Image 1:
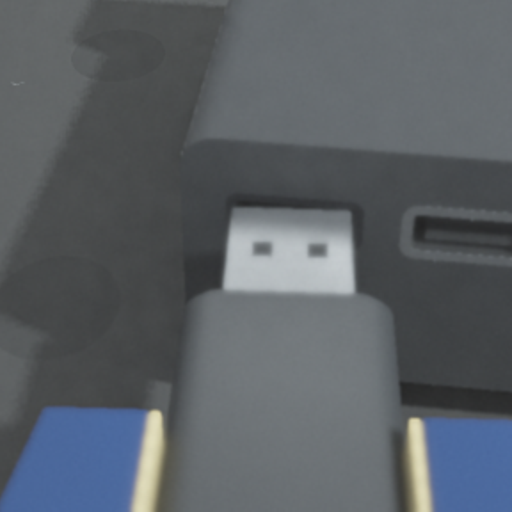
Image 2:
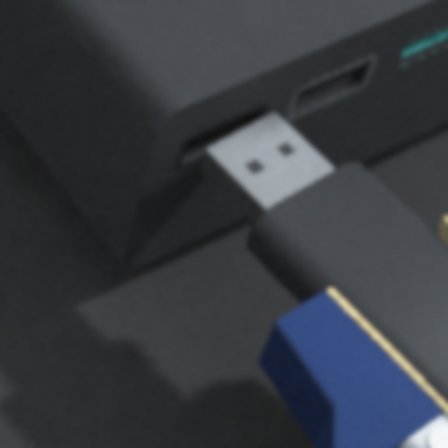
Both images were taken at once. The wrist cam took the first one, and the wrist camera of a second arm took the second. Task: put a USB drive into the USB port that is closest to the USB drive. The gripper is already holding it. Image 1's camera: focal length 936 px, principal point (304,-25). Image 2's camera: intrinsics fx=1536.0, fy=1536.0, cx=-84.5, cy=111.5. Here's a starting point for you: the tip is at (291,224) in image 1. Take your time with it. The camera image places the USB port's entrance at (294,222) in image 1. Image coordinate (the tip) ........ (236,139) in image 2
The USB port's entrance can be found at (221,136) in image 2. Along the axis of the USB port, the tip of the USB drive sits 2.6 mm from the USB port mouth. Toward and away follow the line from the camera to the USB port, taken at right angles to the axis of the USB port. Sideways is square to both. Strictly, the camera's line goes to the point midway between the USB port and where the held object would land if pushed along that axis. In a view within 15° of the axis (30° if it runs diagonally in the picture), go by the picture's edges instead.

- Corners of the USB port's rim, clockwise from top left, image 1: (236,199), (354,209), (352,244), (236,234)
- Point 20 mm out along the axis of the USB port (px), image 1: (273,387)
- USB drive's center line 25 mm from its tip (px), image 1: (283,454)
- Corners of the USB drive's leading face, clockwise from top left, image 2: (205,147), (274,110), (267,132), (198,169)
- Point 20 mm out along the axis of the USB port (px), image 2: (319,246)
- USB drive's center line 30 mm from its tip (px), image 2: (405,305)
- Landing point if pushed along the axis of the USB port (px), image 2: (224,126)
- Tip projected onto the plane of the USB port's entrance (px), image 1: (293,206)
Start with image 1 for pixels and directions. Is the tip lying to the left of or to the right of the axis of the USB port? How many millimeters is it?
0 mm
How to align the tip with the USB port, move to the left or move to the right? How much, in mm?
0 mm
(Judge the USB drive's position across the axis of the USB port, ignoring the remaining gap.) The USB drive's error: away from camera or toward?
Toward the camera.
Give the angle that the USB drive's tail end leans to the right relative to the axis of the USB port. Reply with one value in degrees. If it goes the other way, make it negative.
+4
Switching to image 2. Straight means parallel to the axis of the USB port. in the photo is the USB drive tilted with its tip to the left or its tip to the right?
left
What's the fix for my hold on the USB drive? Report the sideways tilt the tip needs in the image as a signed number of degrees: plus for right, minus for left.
3°
